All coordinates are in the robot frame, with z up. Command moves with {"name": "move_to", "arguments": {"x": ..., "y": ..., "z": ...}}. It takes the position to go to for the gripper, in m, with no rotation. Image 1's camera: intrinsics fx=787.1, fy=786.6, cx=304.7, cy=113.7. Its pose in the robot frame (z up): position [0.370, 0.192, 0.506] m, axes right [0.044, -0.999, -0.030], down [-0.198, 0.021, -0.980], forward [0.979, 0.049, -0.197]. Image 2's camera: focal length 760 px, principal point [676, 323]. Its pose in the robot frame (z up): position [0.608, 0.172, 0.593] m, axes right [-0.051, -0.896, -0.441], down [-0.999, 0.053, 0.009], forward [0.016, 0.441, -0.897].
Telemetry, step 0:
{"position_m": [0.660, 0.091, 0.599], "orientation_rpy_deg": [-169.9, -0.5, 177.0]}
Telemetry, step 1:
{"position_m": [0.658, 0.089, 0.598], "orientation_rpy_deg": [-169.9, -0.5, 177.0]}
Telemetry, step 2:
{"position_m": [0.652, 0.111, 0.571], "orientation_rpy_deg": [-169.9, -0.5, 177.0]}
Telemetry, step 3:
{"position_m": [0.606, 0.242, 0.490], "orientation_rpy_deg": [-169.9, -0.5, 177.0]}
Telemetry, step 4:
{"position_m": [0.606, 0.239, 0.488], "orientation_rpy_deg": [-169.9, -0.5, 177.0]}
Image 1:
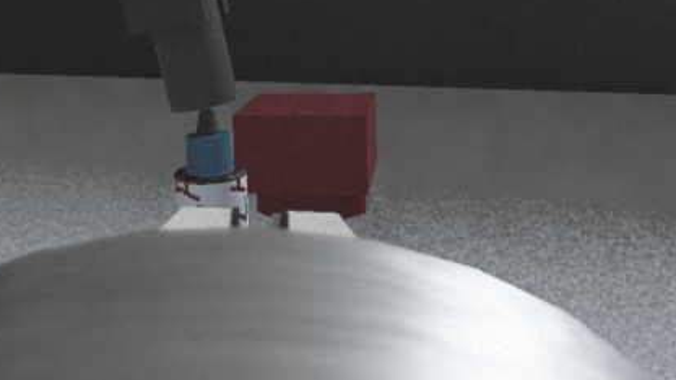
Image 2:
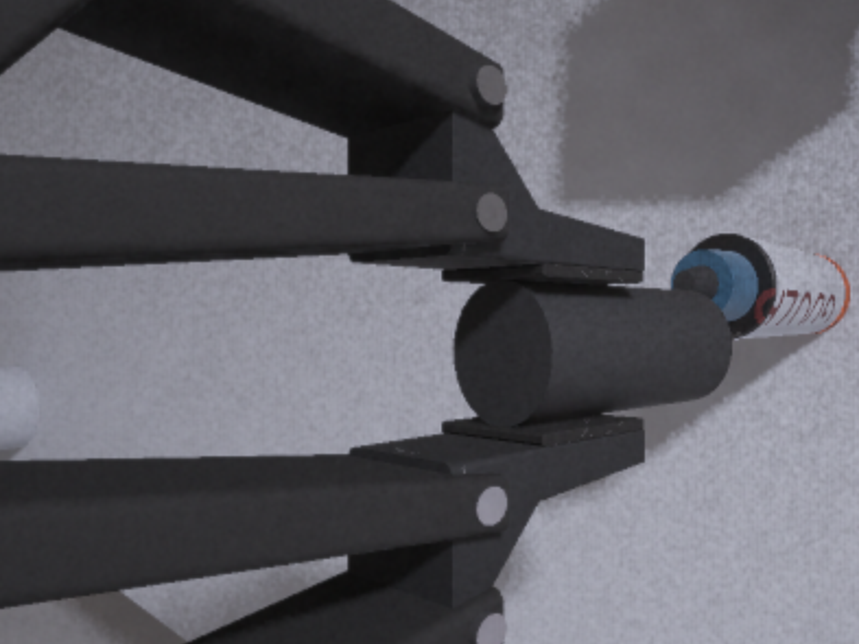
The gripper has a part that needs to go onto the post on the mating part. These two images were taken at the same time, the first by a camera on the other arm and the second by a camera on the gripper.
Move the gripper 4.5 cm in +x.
{"name": "move_to", "arguments": {"x": 0.651, "y": 0.239, "z": 0.488}}
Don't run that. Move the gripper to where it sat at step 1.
{"name": "move_to", "arguments": {"x": 0.658, "y": 0.089, "z": 0.598}}
